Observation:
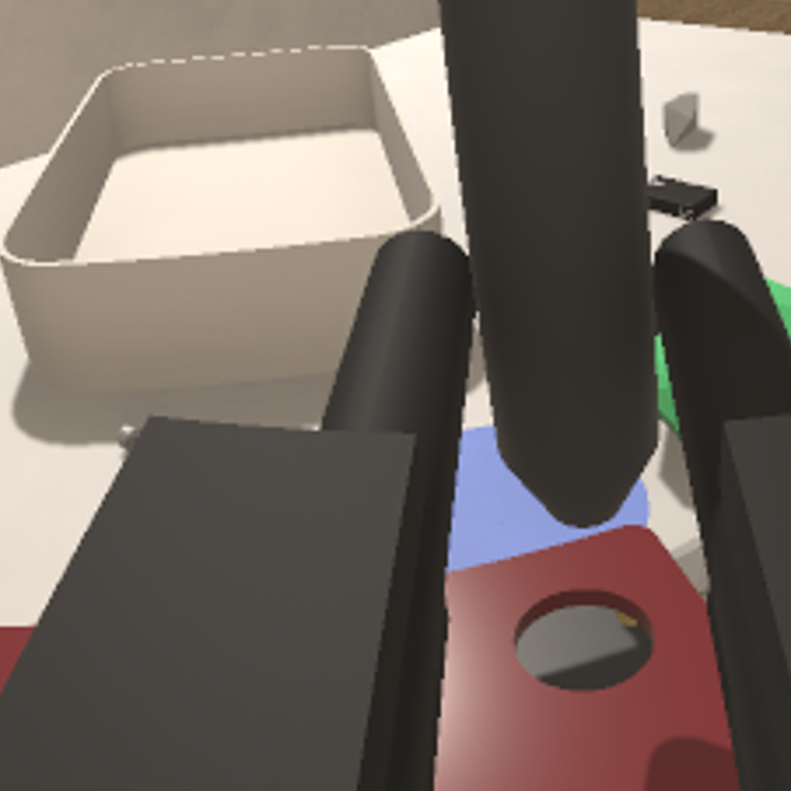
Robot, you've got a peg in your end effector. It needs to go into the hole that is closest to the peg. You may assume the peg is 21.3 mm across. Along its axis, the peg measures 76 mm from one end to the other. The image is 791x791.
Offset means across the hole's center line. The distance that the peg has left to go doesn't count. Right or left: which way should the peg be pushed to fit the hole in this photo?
It should be pushed to the left.

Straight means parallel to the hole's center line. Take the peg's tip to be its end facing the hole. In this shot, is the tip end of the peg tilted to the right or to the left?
It's tilted to the right.

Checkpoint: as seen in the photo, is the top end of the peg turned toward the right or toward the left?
left

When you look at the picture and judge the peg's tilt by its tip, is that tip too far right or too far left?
The tip is too far right.

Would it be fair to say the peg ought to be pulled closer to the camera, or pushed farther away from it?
pushed

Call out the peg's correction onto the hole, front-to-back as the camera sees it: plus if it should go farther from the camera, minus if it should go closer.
+1.3 mm

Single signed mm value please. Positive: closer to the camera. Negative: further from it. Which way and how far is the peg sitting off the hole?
1.3
